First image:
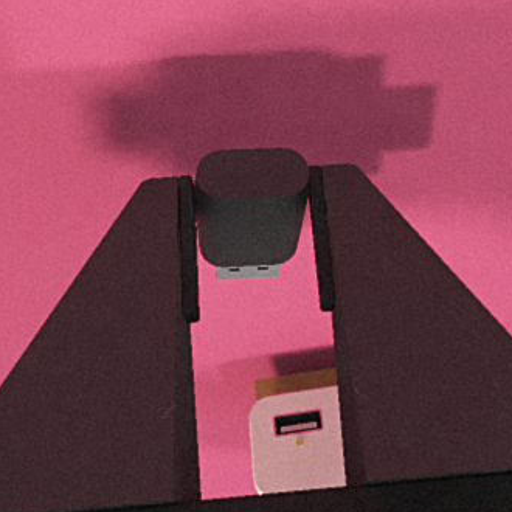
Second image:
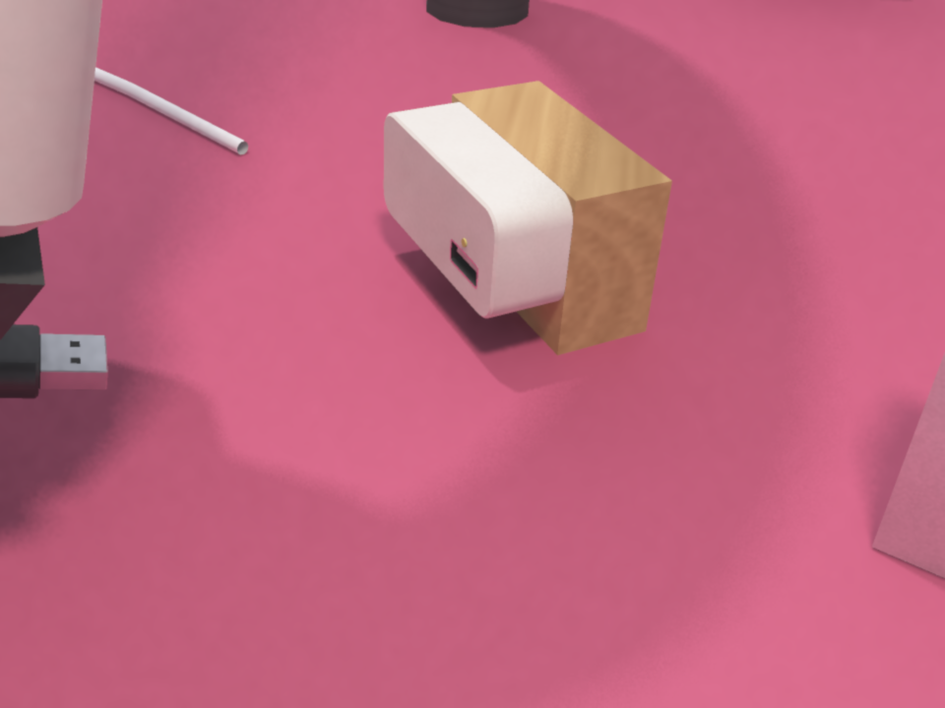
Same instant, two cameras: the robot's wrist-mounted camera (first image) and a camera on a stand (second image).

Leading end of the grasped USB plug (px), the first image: (247, 268)
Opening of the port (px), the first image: (297, 422)
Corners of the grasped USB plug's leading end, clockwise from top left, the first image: (215, 258), (277, 255), (279, 277), (216, 280)
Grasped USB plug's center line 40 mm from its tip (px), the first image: (252, 174)
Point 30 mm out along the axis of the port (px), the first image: (282, 380)
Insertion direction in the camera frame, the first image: [0.12, 0.59, 0.80]
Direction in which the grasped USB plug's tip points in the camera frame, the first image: [-0.08, 0.45, 0.89]
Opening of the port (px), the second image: (463, 263)
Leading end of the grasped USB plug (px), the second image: (106, 362)
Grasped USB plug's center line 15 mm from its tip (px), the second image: (21, 360)
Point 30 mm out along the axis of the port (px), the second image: (334, 292)
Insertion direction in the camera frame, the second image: [0.89, -0.23, 0.40]
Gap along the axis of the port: 77.1 mm
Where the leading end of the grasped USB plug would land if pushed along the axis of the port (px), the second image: (463, 279)
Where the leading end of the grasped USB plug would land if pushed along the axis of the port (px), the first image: (295, 407)

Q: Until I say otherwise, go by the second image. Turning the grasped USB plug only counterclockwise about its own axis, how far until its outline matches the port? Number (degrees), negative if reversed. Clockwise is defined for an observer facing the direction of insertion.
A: 2

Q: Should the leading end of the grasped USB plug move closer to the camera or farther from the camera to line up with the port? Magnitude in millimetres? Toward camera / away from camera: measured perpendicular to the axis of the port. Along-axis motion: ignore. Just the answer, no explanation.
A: Closer, 2.3 mm

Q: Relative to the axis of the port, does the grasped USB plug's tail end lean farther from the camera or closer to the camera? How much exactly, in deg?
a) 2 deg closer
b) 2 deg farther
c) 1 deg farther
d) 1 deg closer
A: b
